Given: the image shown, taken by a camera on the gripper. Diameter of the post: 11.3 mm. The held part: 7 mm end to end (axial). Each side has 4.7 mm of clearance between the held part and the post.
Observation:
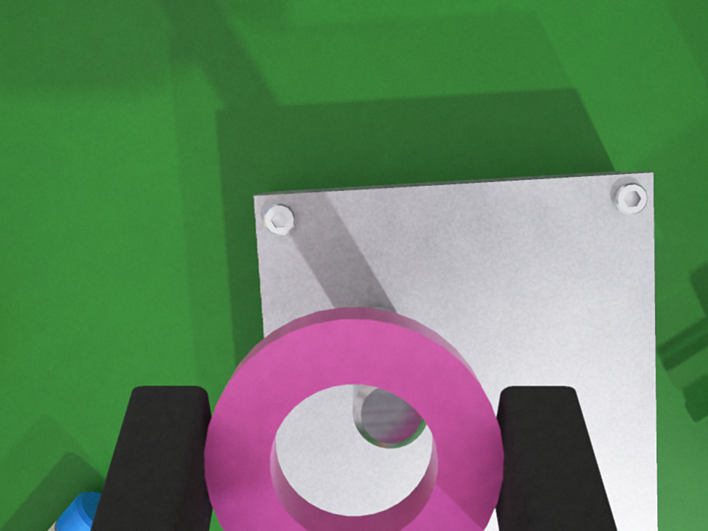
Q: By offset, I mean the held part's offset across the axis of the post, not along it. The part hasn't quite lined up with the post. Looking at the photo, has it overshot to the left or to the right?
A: It has overshot to the left.
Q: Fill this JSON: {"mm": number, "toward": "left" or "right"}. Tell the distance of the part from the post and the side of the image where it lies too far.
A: {"mm": 5, "toward": "left"}
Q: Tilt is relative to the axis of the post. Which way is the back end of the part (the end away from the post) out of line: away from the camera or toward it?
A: Away from the camera
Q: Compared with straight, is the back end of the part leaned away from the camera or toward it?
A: Away from the camera
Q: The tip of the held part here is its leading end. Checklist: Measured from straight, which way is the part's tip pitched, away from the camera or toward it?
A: The tip is pitched 2° toward the camera.
